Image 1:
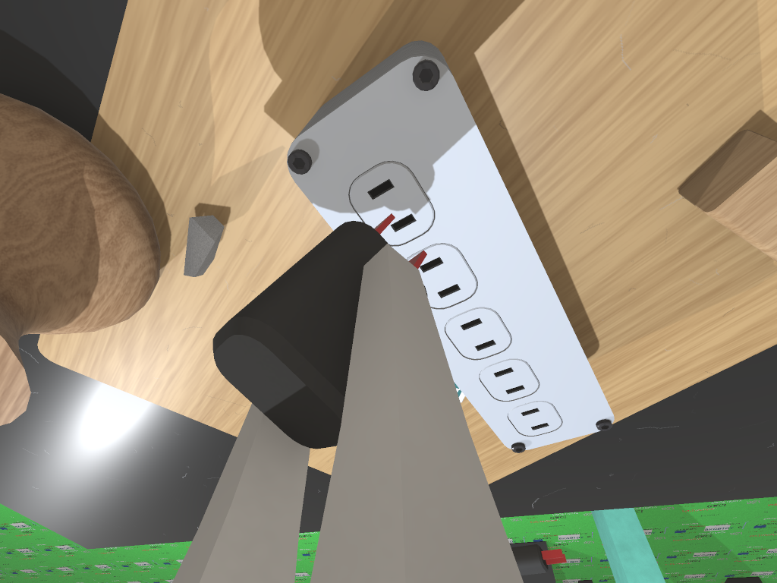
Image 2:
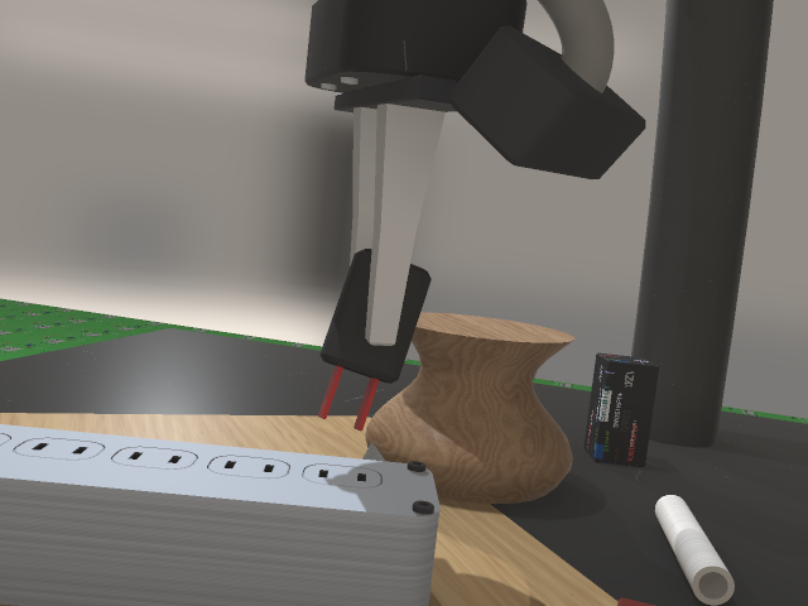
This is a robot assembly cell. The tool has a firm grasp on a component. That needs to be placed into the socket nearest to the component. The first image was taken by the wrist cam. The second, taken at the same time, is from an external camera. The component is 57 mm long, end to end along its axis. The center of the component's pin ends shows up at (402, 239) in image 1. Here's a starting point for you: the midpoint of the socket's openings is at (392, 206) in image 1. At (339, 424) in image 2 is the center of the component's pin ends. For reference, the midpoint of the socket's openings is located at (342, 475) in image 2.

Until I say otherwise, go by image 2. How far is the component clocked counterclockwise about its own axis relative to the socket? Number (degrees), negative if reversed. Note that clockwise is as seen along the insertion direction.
14

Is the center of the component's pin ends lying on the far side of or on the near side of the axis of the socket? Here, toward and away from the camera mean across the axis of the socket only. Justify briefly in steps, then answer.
Image 2: tip at (339, 424), socket at (342, 475)
Image 1: tip at (402, 239), socket at (392, 206)
Let g be the gap along the axis, d the offset away from image 2's camera, and s the offset to the right in image 2
s ≈ -2.7 mm
In image 2 it looks 16.2 mm out along the axis: 0.95 g + 0.31 d = 16.2
In image 1 it looks 3.4 mm across the axis (right is positive): -0.79 d - 0.61 s = 3.4
Solving: g = 17.8 mm, d = -2.2 mm
Answer: Near side

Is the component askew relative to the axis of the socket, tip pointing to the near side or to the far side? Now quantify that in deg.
14° to the near side

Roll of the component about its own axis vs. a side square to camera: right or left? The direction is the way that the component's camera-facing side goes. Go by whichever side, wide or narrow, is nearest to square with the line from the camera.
Right

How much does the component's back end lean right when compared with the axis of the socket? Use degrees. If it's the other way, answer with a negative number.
13

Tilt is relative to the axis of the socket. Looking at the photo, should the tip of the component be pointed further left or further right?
It should be pointed further right.

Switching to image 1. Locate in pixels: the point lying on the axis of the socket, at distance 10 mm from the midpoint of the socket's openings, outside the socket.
(390, 222)

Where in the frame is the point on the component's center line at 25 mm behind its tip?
(363, 288)

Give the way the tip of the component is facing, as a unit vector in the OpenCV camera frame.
[0.36, -0.52, 0.77]

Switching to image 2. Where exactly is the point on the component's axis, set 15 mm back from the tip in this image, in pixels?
(354, 380)

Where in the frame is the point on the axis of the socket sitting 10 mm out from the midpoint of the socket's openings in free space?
(345, 446)

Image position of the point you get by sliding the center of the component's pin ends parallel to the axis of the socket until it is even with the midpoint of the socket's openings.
(334, 476)

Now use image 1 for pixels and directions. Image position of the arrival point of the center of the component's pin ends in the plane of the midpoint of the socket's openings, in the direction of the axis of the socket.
(403, 210)

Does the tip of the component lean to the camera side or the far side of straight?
It leans to the far side, by 3°.
